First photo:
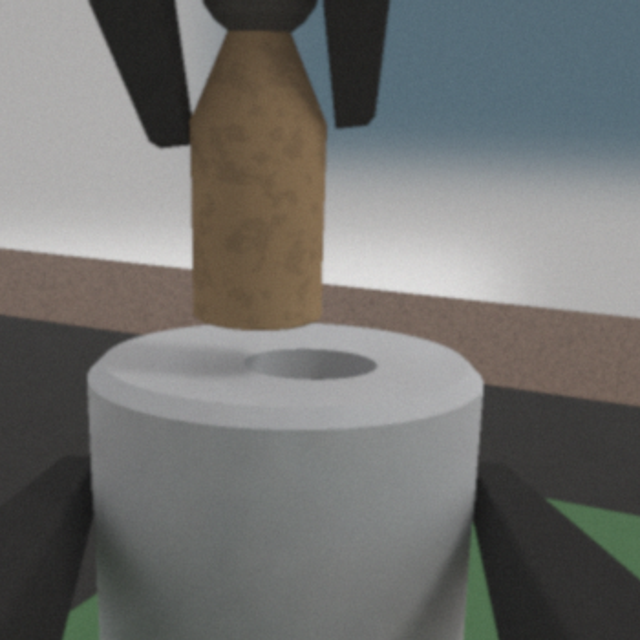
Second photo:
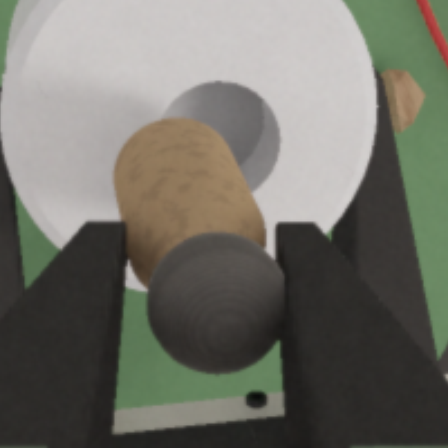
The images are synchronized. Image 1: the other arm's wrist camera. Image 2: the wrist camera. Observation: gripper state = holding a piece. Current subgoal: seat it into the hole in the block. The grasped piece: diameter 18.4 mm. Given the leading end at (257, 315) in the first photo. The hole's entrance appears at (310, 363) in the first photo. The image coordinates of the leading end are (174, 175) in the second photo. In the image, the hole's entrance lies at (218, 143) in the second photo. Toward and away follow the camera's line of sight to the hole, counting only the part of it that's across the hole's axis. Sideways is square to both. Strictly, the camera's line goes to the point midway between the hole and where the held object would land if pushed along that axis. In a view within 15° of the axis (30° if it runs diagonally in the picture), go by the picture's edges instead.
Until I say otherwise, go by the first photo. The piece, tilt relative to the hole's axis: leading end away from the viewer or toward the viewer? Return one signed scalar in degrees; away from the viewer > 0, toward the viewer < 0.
+3
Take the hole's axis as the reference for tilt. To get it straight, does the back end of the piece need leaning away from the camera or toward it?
Away from the camera
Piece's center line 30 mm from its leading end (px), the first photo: (258, 94)
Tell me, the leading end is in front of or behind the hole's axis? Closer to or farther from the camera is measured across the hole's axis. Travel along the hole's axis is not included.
In front
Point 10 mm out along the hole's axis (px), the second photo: (227, 160)
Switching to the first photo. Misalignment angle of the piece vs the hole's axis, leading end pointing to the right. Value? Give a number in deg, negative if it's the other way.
0
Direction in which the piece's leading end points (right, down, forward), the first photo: [-0.03, 0.93, 0.36]
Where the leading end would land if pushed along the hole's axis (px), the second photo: (169, 162)
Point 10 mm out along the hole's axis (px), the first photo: (312, 296)
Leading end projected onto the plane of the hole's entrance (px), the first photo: (257, 366)
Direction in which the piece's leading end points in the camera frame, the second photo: [-0.17, -0.34, 0.92]
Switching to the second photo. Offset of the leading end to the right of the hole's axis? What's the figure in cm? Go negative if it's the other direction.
-0.8
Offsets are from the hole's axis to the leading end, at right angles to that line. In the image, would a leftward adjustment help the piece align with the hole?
No
